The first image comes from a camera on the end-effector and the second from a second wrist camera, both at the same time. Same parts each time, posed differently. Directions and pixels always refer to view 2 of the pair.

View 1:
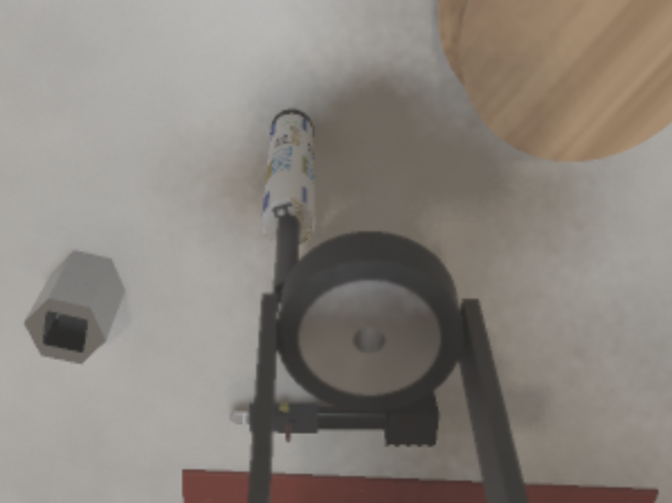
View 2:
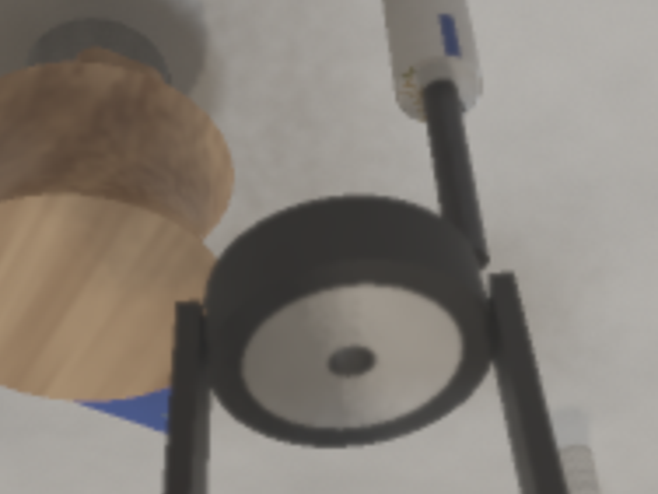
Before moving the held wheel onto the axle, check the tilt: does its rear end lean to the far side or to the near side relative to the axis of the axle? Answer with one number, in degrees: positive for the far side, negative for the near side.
-2
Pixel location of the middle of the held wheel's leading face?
[340, 292]
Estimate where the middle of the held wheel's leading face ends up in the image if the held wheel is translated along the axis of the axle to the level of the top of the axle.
[339, 271]

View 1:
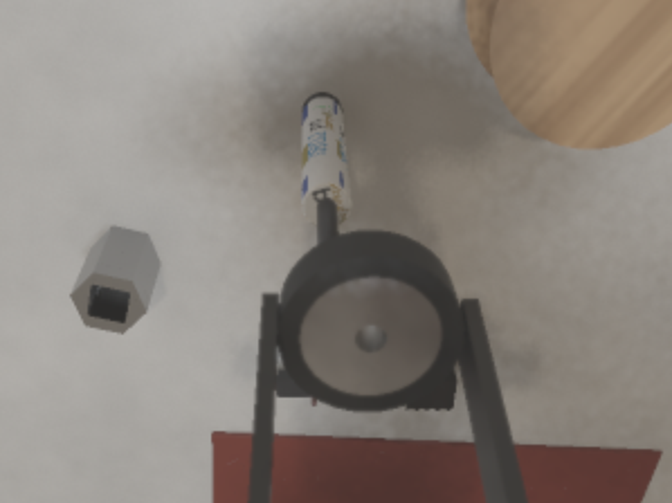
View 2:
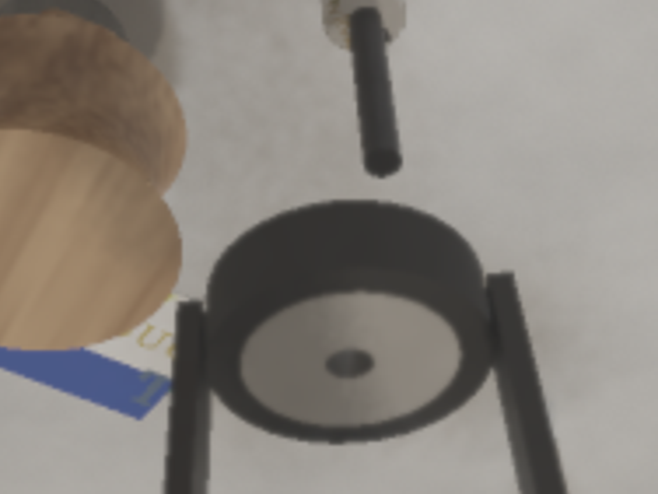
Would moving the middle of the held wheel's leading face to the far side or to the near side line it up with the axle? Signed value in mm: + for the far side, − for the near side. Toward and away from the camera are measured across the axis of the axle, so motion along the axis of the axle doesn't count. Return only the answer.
-4.1
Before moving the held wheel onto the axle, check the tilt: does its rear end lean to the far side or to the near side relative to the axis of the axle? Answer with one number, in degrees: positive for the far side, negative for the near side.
+3
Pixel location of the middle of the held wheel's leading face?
[343, 292]
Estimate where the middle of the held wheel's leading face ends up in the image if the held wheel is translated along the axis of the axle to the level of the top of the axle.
[335, 191]

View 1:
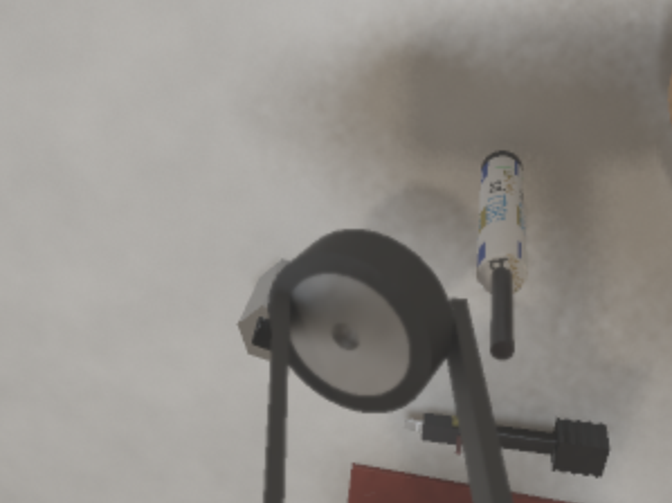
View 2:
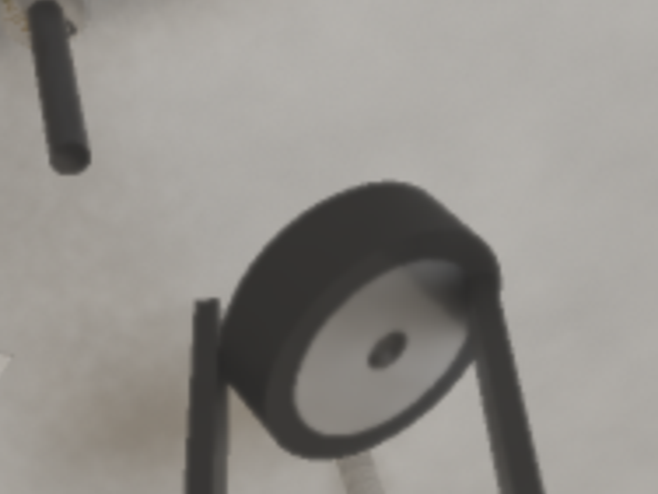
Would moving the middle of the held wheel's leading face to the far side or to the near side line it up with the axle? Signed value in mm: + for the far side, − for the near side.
-19.4
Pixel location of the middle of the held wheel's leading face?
[334, 296]
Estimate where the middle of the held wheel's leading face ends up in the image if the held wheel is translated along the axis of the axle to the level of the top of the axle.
[304, 211]

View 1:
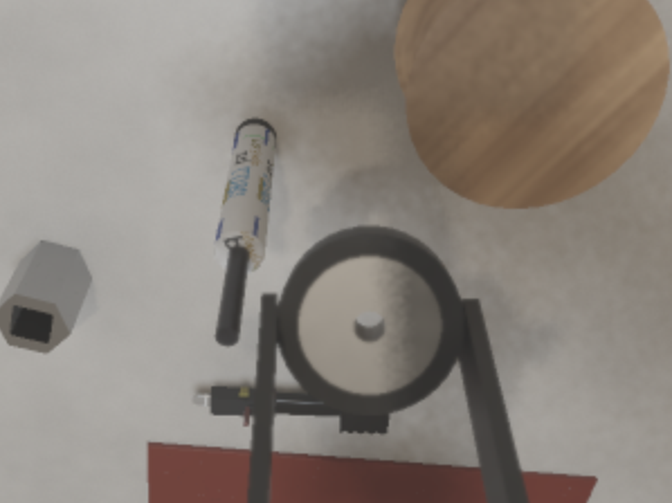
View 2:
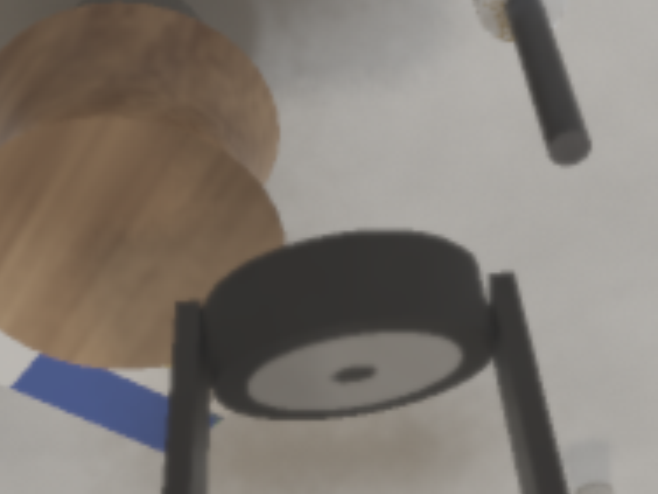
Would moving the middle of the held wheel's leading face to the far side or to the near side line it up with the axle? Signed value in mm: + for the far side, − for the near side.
-9.1
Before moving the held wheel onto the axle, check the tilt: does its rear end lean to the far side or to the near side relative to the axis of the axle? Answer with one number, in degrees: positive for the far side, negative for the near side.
+23
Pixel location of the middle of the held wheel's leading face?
[339, 289]
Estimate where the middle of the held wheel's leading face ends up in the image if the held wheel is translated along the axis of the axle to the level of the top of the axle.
[336, 253]

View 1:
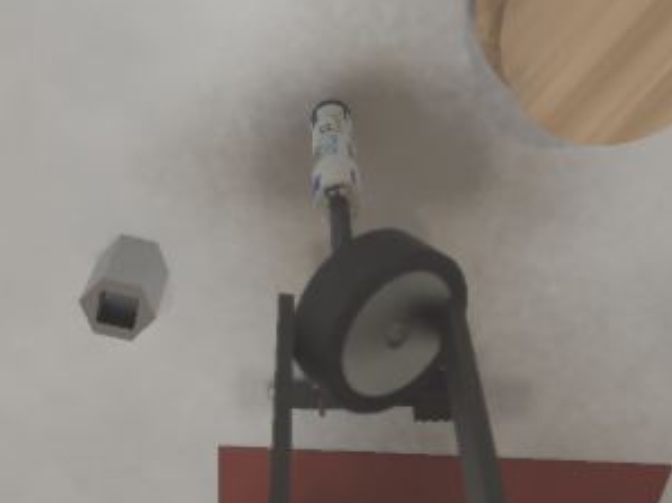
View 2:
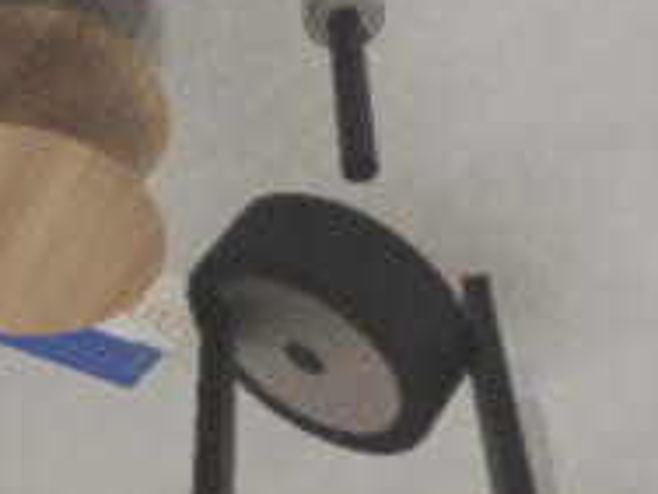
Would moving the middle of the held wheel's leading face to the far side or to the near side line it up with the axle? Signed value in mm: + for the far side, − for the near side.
-1.3
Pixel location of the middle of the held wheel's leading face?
[351, 294]
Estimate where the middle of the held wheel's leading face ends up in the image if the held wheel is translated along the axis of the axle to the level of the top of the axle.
[341, 179]

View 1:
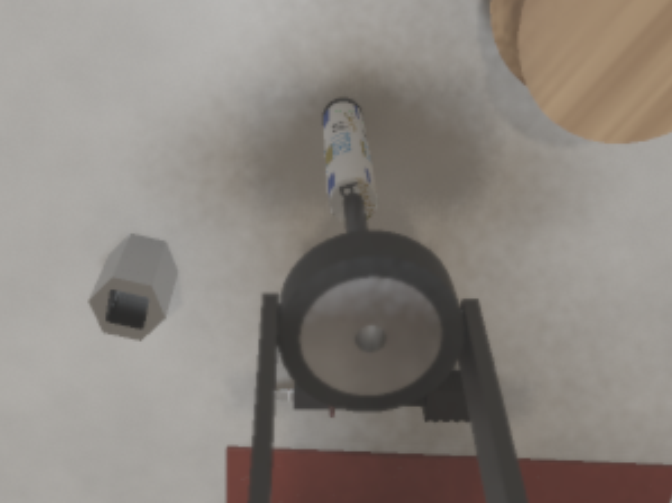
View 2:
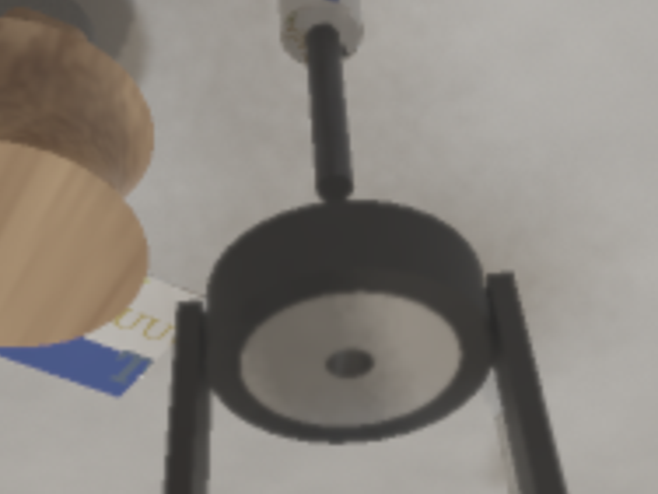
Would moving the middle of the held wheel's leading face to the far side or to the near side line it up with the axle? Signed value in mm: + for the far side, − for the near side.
0.0
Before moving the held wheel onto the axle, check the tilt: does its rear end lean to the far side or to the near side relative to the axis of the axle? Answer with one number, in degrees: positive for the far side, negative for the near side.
0
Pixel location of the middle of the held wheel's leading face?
[343, 292]
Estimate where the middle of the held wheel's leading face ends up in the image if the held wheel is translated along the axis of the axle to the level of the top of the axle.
[335, 188]
